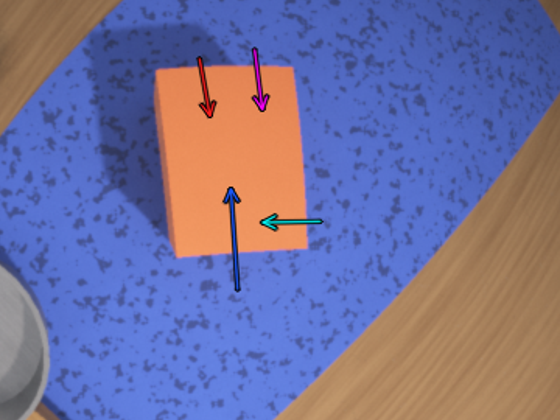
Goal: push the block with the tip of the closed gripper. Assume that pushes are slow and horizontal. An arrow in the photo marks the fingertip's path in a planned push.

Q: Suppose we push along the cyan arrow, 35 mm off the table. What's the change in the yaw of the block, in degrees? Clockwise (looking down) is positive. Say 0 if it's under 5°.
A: 20
